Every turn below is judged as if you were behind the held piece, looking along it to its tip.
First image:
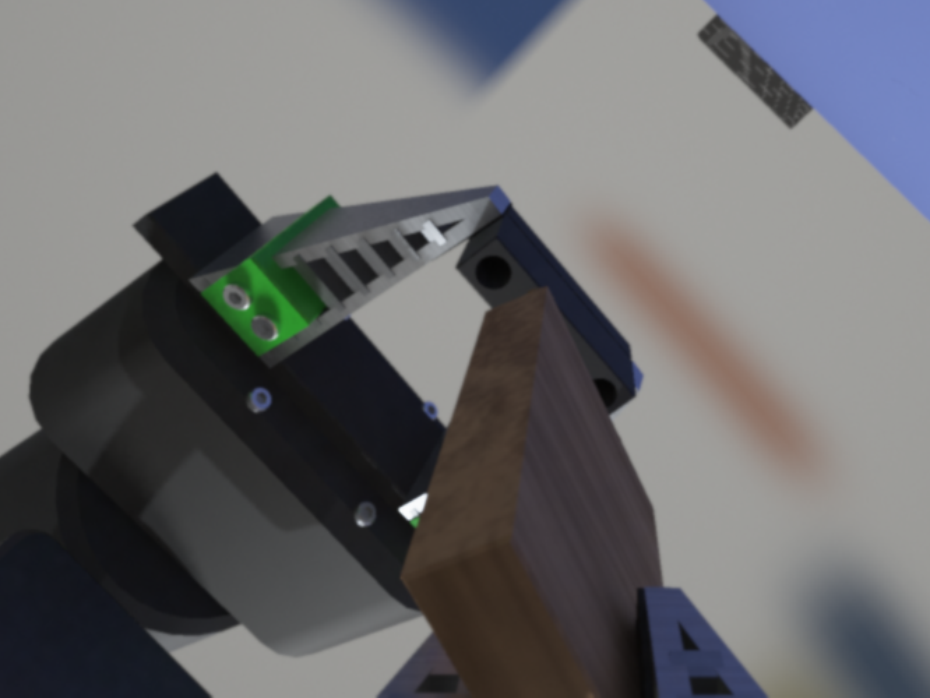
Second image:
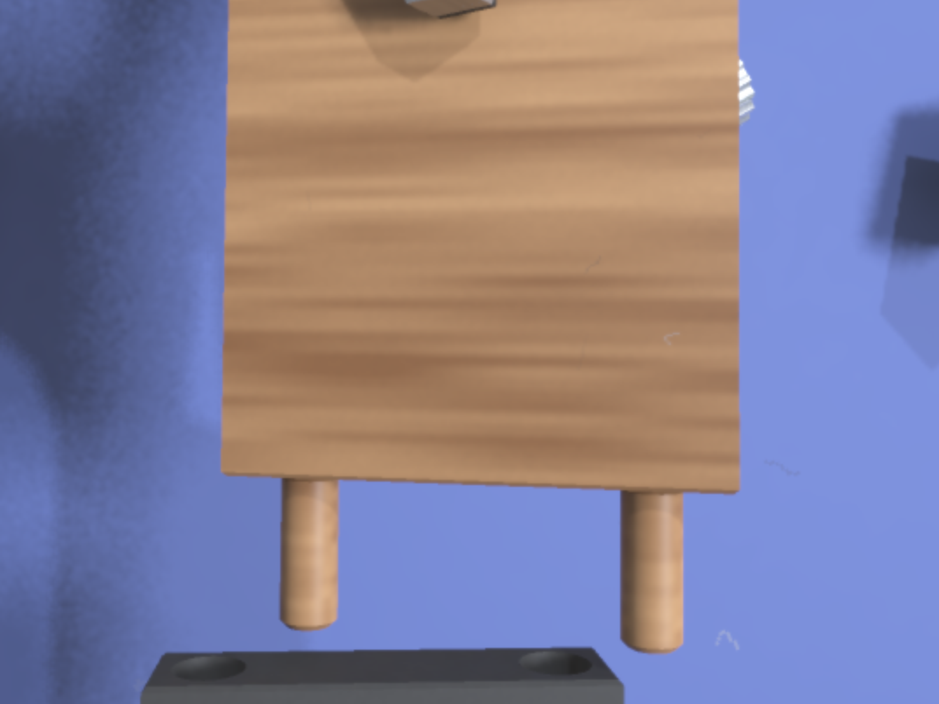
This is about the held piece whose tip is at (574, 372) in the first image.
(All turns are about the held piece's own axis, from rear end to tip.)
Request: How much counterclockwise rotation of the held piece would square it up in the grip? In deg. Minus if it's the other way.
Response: -25

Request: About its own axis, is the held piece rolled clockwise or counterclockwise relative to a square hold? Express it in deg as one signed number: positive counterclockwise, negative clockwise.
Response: +25
